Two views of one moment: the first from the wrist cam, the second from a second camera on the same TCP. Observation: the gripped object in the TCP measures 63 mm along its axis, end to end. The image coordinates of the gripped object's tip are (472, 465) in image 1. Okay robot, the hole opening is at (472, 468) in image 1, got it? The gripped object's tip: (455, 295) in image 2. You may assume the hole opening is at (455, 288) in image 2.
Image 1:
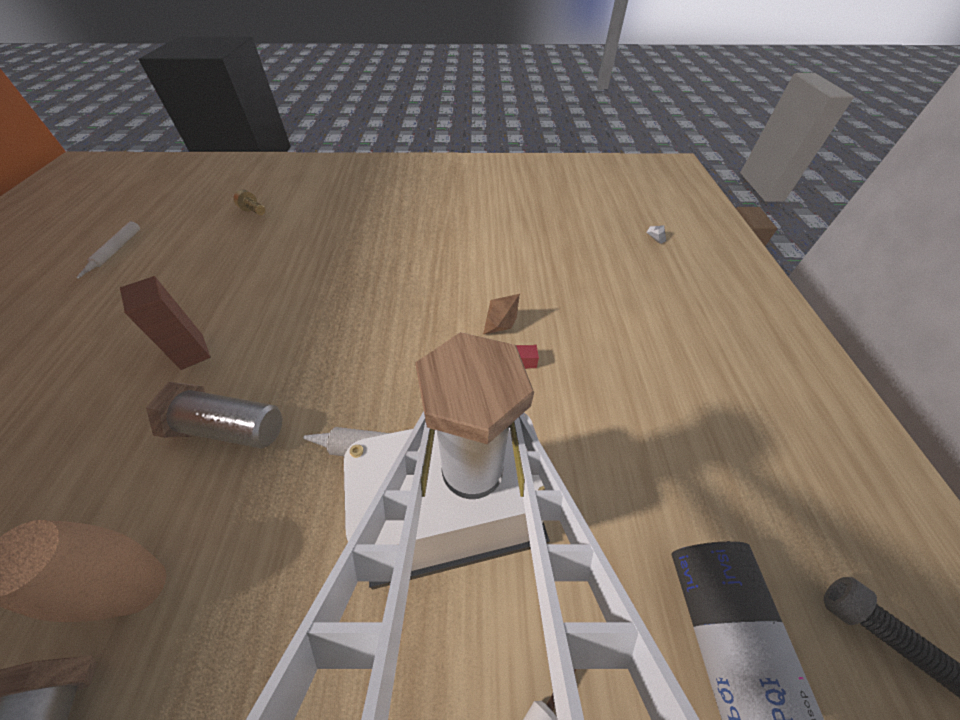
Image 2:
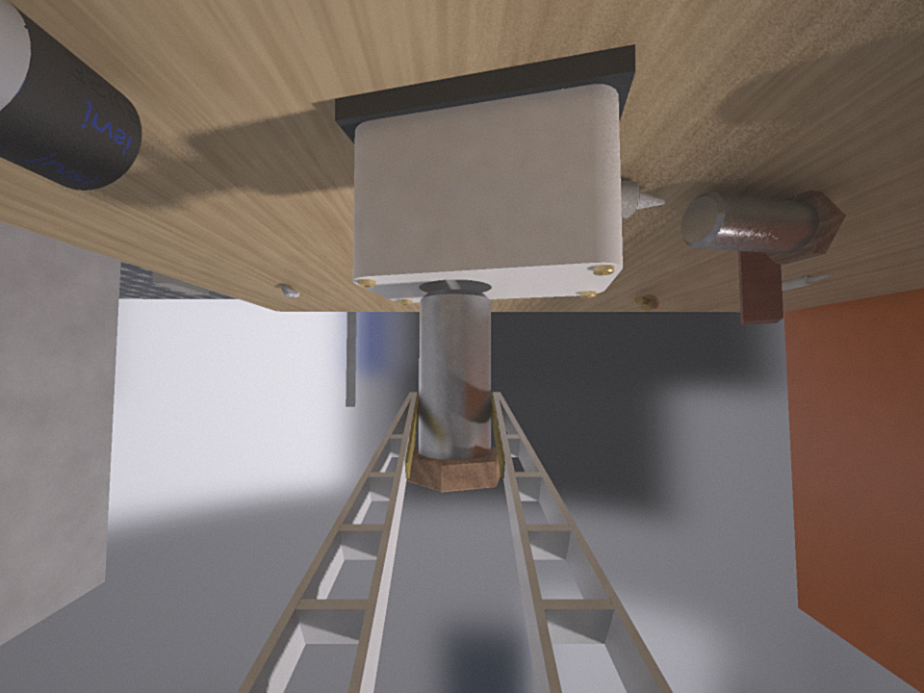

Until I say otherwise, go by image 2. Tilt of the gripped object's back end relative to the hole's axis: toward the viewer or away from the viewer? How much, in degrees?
0°

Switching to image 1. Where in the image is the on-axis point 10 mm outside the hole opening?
(472, 458)

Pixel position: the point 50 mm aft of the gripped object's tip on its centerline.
(472, 399)

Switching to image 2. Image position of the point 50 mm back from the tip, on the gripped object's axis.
(454, 439)

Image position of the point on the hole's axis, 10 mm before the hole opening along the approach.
(455, 316)

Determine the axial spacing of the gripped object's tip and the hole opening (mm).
2.7 mm

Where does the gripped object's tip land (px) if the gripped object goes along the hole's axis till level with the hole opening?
(455, 288)

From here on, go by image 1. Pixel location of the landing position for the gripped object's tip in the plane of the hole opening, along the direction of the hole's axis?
(472, 468)

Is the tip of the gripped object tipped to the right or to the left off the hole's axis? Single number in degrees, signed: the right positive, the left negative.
0
